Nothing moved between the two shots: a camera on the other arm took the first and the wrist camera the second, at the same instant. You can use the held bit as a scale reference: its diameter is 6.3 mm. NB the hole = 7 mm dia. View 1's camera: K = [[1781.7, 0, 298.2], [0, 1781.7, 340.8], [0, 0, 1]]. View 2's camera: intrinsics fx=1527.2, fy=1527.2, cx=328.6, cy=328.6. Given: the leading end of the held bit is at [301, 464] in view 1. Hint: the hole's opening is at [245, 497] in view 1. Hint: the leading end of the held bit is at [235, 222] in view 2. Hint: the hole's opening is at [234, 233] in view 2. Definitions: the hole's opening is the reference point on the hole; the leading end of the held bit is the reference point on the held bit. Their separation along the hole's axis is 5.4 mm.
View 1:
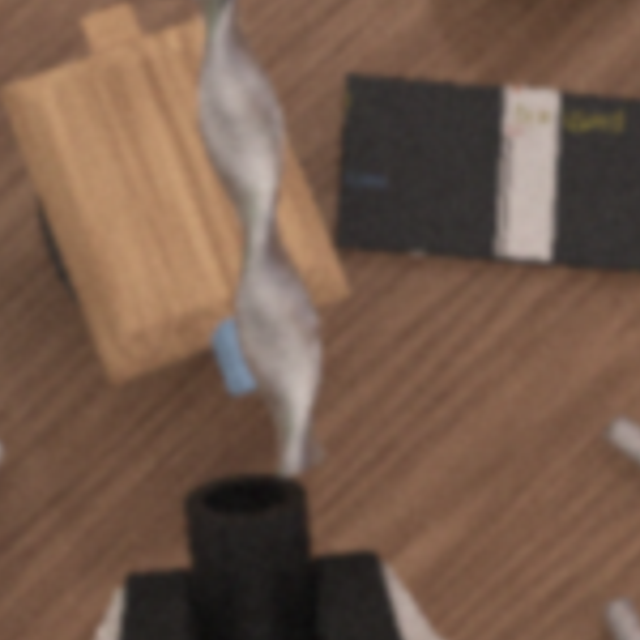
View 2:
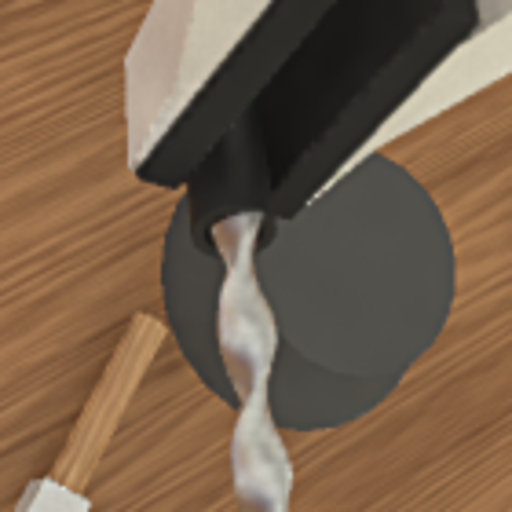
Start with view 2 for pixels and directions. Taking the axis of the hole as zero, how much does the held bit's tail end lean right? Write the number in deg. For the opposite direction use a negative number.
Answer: -1

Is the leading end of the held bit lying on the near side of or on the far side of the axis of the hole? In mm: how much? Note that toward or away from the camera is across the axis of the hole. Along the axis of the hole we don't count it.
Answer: 8.9 mm to the near side

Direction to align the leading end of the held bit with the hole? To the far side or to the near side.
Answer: Far side

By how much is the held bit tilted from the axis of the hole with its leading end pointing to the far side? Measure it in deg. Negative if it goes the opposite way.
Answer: -11

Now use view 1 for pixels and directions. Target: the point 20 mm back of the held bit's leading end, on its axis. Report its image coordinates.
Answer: [255, 207]

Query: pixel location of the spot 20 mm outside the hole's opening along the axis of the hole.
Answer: [223, 260]

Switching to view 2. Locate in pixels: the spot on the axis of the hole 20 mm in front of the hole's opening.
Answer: [252, 375]

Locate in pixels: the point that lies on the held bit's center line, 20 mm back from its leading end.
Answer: [253, 390]

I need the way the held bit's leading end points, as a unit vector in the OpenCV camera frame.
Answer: [-0.11, -0.92, 0.38]

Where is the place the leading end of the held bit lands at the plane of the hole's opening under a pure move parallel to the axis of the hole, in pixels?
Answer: [231, 184]

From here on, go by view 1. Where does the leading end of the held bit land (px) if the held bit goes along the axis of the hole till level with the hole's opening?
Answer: [307, 530]

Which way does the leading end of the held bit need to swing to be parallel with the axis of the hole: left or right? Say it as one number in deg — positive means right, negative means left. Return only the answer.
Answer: -5
